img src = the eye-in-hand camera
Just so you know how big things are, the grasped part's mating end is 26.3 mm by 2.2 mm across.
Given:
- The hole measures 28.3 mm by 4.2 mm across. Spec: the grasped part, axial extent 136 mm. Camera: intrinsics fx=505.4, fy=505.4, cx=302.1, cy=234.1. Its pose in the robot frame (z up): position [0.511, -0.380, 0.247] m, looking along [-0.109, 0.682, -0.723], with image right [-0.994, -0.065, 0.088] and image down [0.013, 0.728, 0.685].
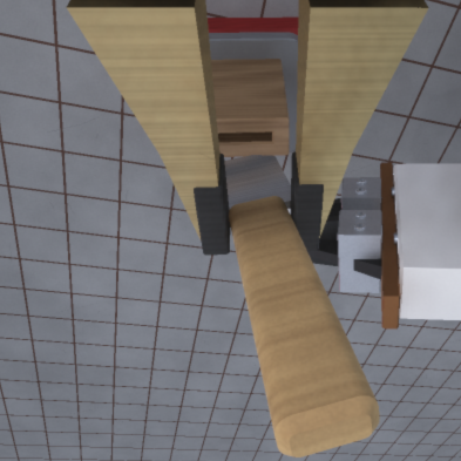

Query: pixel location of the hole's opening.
[236, 138]

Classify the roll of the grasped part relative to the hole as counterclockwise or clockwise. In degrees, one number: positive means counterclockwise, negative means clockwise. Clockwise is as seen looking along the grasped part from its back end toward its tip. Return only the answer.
7

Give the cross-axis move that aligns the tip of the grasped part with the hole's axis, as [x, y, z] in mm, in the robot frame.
[1.1, -4.9, 0.0]

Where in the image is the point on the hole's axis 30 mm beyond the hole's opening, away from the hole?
[235, 185]

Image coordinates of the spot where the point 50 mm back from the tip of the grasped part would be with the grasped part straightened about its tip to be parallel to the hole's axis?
[238, 249]

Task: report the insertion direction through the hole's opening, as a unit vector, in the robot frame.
[0.00, 0.00, -1.00]

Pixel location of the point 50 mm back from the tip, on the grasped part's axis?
[256, 211]

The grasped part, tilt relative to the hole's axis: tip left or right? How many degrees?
left, 6°

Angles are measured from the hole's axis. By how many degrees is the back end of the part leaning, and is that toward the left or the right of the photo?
6°, toward the right.

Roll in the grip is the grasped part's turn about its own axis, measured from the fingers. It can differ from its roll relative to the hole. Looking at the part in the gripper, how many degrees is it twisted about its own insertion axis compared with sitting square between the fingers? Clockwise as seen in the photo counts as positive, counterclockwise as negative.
-9°

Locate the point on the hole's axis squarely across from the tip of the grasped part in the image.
[236, 148]

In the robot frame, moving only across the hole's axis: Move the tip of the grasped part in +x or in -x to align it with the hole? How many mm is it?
+x, 1 mm

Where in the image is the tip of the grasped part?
[239, 159]

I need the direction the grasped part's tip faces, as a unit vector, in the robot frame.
[0.11, 0.28, -0.95]

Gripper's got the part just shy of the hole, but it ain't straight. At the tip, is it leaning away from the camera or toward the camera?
Away

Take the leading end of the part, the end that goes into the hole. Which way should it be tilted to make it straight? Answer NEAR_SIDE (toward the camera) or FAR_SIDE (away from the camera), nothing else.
NEAR_SIDE

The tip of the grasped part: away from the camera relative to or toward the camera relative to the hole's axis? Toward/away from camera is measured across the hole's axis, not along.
away

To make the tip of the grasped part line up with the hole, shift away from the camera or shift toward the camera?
toward

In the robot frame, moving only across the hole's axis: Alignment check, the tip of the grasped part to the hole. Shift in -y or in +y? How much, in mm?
-y, 5 mm

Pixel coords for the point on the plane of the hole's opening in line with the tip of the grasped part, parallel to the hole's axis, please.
[239, 149]

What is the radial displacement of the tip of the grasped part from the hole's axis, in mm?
5 mm
